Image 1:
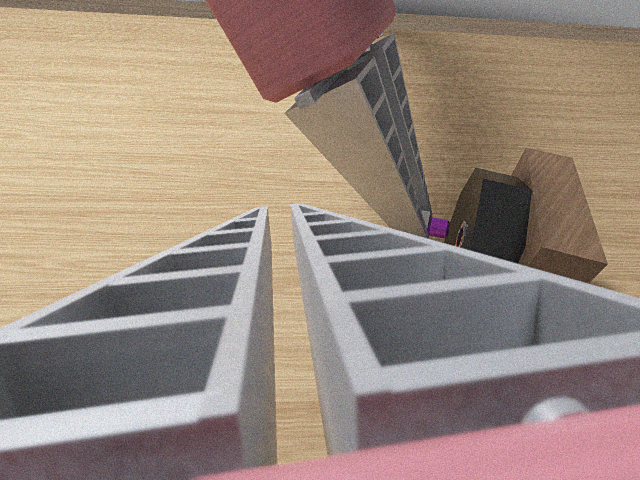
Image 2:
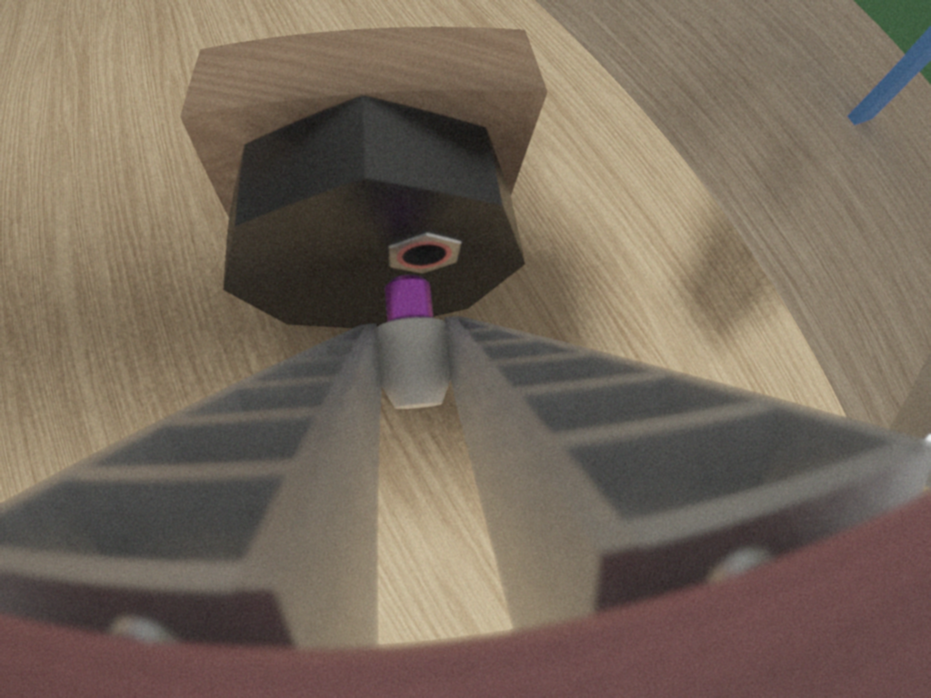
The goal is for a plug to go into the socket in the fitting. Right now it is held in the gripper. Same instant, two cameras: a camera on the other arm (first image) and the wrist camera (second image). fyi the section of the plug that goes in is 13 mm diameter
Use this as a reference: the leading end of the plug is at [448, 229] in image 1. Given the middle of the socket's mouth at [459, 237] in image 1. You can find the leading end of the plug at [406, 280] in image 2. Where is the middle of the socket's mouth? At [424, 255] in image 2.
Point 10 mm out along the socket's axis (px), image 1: [444, 233]
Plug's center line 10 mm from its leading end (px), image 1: [433, 226]
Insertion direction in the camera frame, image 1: [0.95, 0.26, -0.19]
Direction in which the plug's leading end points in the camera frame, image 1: [0.94, 0.18, -0.28]
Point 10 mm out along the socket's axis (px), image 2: [428, 285]
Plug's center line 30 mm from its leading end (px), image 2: [416, 383]
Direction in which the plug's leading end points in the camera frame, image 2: [-0.11, -0.98, 0.18]
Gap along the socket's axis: 7.2 mm
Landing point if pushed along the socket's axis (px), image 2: [404, 258]
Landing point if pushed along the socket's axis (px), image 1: [459, 232]

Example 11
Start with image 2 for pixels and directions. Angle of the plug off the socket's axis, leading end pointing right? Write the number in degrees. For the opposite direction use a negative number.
1

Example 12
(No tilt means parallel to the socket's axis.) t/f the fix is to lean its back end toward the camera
true

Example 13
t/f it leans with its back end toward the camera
false
